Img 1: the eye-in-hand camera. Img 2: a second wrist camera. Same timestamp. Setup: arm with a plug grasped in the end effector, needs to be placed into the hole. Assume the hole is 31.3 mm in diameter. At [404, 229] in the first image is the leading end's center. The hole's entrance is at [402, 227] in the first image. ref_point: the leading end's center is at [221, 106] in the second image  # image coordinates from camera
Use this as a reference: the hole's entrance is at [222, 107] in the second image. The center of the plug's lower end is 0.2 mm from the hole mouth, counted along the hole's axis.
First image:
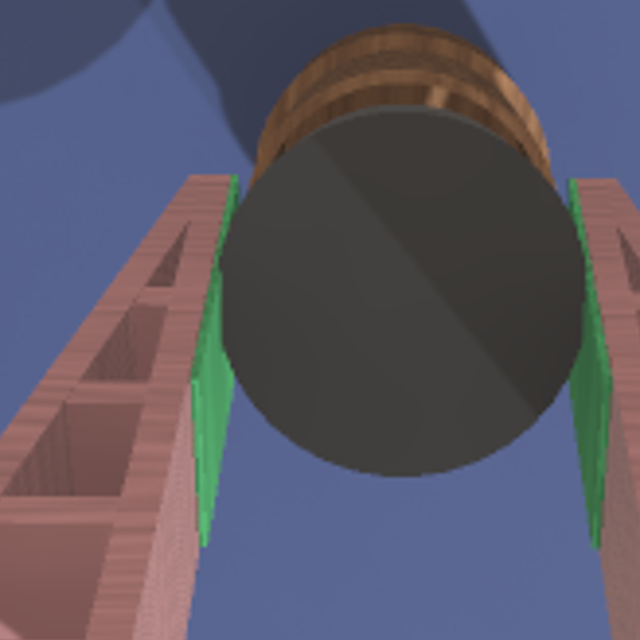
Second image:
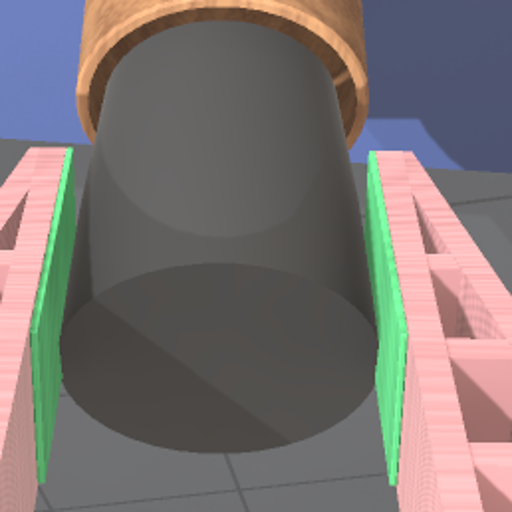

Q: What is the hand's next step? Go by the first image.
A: It's lined up and straight, so guide it straight in.
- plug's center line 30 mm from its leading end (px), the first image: [402, 282]
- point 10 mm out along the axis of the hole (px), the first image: [402, 242]
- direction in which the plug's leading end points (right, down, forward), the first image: [-0.01, -0.11, 0.99]
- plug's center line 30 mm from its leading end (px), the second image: [219, 313]
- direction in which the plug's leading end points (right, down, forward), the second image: [-0.01, -0.72, 0.70]
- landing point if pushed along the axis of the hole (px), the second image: [221, 105]
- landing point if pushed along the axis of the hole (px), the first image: [404, 229]
